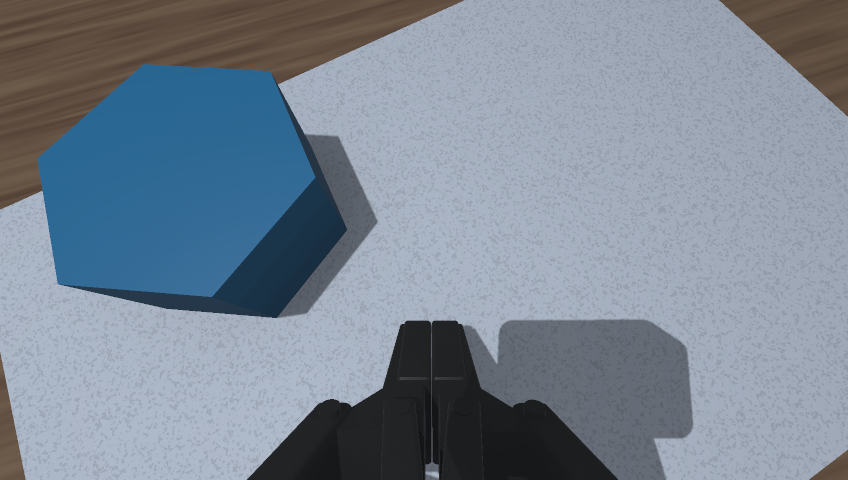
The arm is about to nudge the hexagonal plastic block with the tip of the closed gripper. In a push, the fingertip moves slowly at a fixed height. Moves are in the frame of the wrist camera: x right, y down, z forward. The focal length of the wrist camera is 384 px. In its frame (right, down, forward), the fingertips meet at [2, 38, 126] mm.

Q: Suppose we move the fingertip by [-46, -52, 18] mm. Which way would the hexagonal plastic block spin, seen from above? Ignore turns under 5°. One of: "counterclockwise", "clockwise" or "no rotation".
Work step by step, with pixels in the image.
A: The push goes from [431, 356] to [307, 202].
In the image, it goes mostly up.
The center of mass is at [214, 199]. Projected to the push's height, it's at [227, 209].
The push's line passes right of the center of mass.
Pushing up, right of the center of mass, turns it counterclockwise.
Answer: counterclockwise

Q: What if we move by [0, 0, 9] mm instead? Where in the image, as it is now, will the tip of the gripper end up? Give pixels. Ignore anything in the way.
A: [431, 348]
